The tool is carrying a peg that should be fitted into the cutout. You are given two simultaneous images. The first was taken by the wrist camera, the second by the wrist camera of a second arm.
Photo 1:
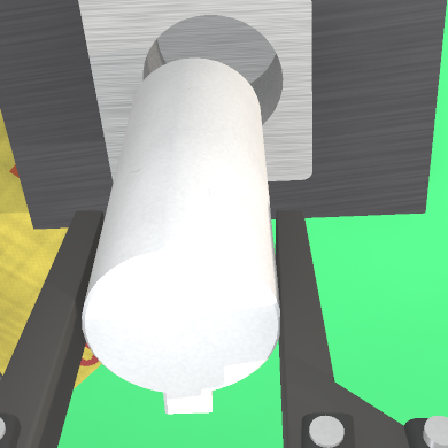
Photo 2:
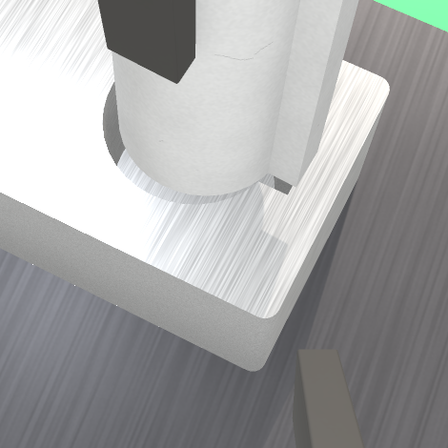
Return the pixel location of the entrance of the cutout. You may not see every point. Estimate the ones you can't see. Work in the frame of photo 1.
(212, 81)
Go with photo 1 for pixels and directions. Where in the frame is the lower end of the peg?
(196, 116)
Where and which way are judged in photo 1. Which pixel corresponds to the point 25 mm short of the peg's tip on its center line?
(193, 167)
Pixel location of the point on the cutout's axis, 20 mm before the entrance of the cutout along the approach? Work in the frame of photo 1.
(209, 117)
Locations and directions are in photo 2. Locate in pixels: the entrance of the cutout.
(194, 119)
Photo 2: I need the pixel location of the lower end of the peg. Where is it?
(205, 118)
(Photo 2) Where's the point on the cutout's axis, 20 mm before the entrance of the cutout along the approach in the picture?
(194, 69)
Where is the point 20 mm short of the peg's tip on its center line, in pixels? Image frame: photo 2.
(208, 62)
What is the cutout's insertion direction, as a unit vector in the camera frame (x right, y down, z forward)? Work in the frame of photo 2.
[0.00, 0.33, 0.94]
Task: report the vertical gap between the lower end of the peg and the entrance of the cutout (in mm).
11.2
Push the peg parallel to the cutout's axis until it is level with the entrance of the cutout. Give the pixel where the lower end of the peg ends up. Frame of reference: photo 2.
(204, 144)
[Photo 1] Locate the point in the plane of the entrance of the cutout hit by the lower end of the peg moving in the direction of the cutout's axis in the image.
(199, 97)
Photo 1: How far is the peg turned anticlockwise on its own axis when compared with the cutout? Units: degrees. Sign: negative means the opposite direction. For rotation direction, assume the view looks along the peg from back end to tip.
-2.9
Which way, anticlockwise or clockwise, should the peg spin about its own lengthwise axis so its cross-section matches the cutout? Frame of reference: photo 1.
anticlockwise
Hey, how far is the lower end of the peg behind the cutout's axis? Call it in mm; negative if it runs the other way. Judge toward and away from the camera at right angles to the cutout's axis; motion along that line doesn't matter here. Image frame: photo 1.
+5.2
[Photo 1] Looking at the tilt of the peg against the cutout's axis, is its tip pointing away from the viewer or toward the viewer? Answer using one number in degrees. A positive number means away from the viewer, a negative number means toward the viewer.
+0.5
